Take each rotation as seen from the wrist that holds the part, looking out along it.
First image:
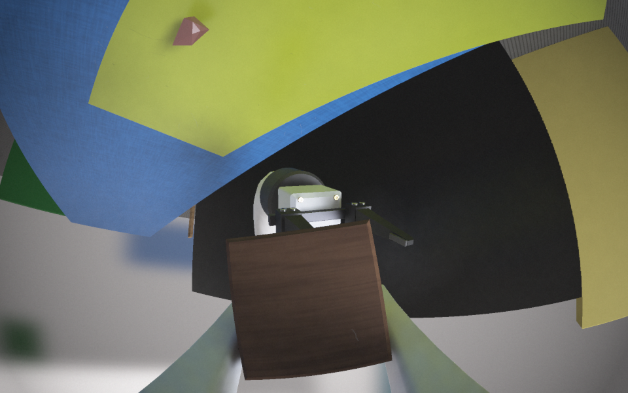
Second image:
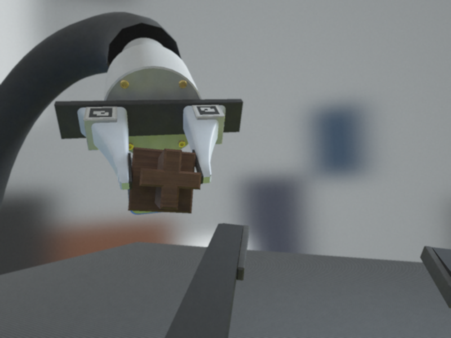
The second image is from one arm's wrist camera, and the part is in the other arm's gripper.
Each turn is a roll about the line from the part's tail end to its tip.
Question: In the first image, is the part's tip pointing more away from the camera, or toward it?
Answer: away

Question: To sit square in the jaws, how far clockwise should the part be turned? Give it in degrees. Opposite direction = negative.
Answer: 8

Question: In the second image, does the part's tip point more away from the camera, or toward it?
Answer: toward
